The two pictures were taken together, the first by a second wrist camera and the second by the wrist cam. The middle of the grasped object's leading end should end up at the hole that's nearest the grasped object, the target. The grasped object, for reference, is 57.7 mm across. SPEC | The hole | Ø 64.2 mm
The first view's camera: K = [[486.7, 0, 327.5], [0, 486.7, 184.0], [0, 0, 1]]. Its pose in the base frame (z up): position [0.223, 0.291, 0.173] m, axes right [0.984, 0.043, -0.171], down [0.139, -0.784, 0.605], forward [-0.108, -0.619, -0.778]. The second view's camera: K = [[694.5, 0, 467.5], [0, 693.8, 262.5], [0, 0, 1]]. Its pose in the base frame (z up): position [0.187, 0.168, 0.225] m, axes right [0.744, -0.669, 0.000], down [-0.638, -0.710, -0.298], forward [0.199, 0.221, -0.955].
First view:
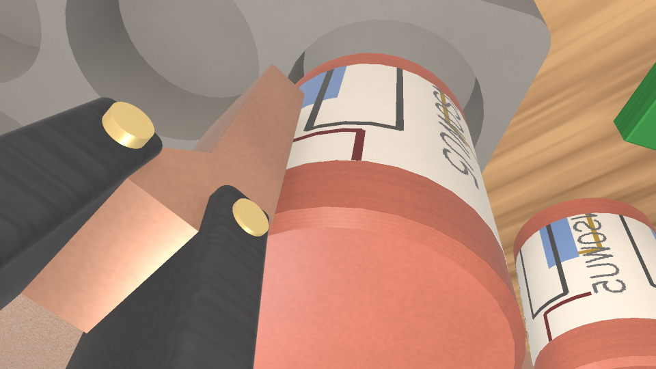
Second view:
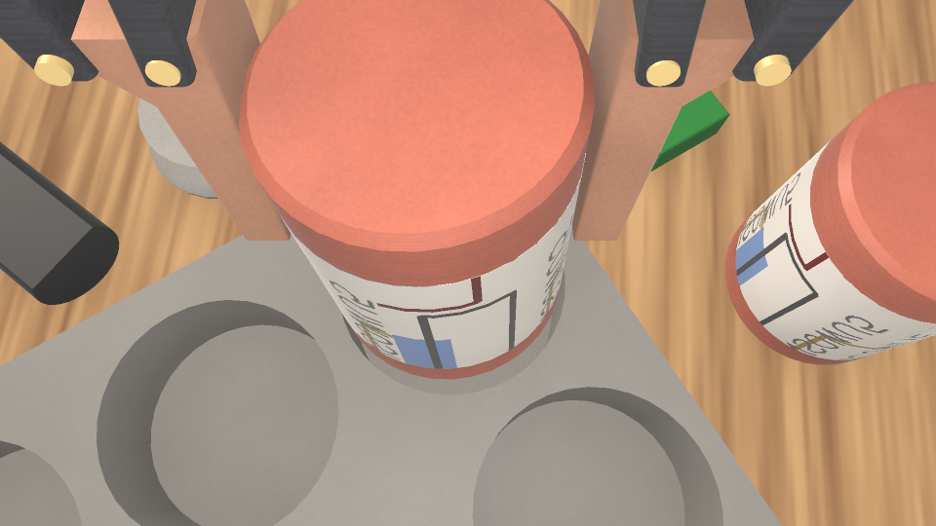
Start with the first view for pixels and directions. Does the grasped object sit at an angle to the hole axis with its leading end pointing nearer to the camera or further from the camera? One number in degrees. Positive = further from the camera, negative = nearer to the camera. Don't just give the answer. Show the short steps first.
If it were straight, the grasped object would be seen about 33° from end-on
It's seen about 27° from end-on
Its rear end leans 33 - 27 = 6° nearer to the camera, so its leading end points further from the camera
=> 6
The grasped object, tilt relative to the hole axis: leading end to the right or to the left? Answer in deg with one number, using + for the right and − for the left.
-2
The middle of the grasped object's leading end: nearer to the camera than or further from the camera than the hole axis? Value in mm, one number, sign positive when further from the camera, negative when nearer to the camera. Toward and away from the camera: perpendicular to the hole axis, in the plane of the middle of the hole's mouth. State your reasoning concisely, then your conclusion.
The first view: leading end at [369, 146], hole at [379, 119]
The second view: leading end at [449, 273], hole at [451, 280]
Let g be the gap along the axis, d the offset away from the first view's camera, and s the offset to the right in the first view
s ≈ -1.6 mm
In the first view it looks 8.5 mm out along the axis: 0.5 g + 0.86 d + 0.01 s = 8.5
In the second view it looks 1.9 mm out along the axis: 0.27 g - 0.8 d + 0.54 s = 1.9
Solving: g = 14.5 mm, d = 1.5 mm
=> 1.5
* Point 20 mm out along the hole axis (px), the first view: [373, 153]
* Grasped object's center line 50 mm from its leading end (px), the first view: [356, 250]
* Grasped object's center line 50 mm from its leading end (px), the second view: [431, 174]
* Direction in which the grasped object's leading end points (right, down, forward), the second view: [0.05, 0.40, 0.91]
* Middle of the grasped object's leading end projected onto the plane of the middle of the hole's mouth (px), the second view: [450, 287]
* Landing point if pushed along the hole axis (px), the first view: [373, 122]
